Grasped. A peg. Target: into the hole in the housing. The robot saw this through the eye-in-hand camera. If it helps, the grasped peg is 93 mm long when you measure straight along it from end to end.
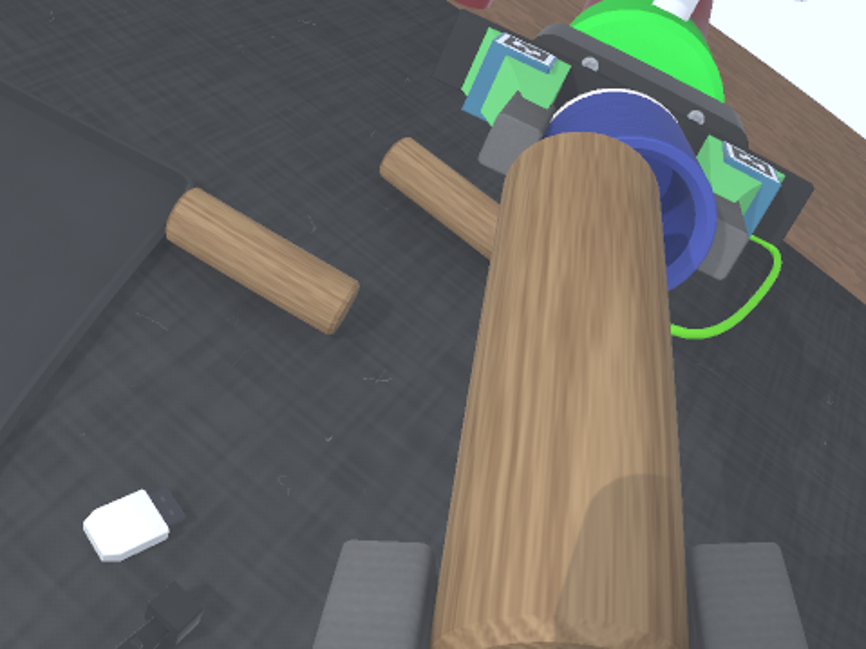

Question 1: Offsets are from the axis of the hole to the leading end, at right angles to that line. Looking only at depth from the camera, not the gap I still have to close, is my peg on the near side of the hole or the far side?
It's on the near side.
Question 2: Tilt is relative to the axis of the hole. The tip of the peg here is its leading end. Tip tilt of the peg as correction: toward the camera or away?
As correction, the tip should be tilted 11° away from the camera.
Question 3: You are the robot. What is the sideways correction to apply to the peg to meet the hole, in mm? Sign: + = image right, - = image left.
+7.6 mm
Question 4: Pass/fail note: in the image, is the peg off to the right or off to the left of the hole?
Off to the left
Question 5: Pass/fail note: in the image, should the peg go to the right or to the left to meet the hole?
To the right
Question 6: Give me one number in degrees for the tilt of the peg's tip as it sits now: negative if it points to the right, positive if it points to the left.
-7°
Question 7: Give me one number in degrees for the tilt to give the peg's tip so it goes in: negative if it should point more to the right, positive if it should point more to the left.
+7°
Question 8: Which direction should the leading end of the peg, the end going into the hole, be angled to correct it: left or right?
left
